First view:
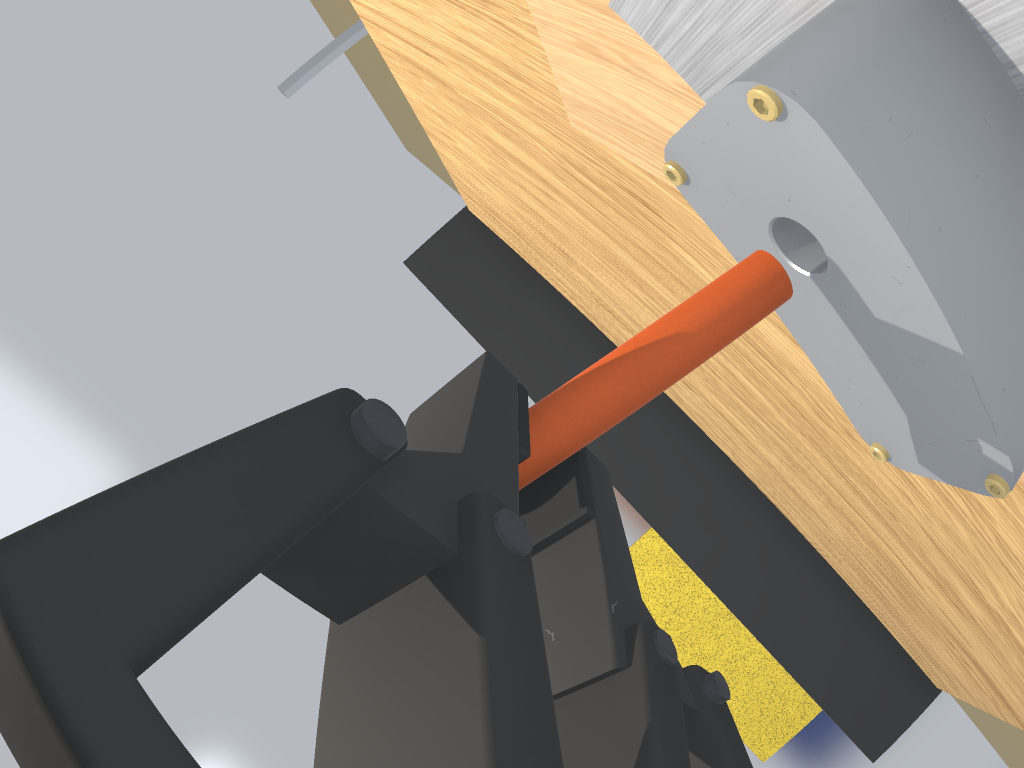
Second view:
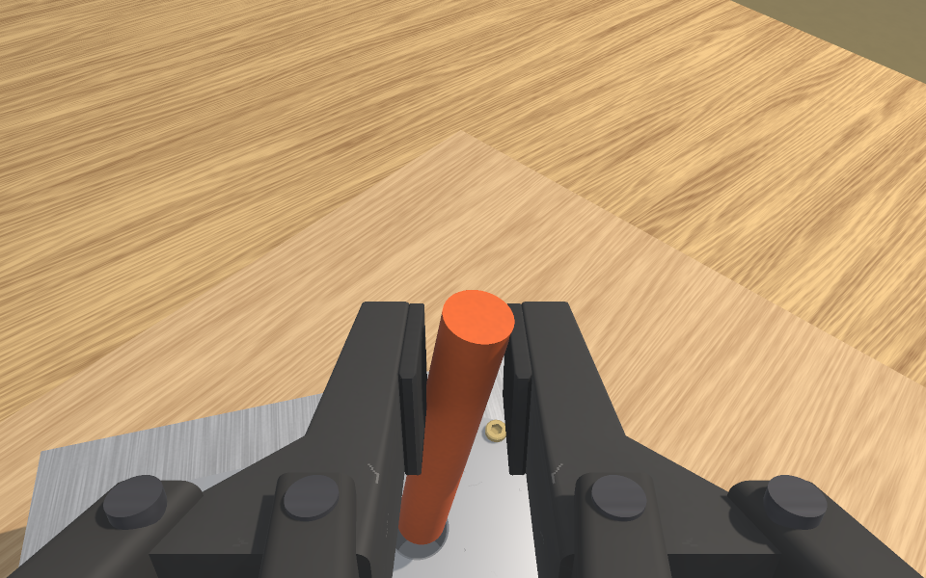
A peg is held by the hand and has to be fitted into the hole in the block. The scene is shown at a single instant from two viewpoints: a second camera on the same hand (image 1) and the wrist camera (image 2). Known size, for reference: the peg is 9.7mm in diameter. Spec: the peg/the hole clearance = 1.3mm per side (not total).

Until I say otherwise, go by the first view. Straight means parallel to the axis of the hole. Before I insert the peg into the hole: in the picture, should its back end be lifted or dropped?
Dropped

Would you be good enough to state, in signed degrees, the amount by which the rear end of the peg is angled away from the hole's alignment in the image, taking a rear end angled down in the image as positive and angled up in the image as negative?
-9°

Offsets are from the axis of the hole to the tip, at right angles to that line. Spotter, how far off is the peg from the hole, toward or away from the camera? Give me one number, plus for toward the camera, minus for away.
+1.5 mm

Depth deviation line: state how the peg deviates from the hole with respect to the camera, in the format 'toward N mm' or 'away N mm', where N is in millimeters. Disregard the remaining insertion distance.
toward 1.5 mm
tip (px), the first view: (772, 275)
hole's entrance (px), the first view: (797, 247)
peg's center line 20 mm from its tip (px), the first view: (680, 341)
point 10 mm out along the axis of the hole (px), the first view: (763, 283)
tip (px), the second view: (421, 520)
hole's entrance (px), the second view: (418, 527)
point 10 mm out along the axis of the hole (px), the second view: (417, 511)
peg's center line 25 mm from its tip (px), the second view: (438, 458)
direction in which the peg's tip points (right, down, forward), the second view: [-0.17, 0.71, 0.69]
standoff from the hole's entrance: 8.3 mm
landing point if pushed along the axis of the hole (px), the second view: (421, 534)
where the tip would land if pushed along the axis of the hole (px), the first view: (801, 244)
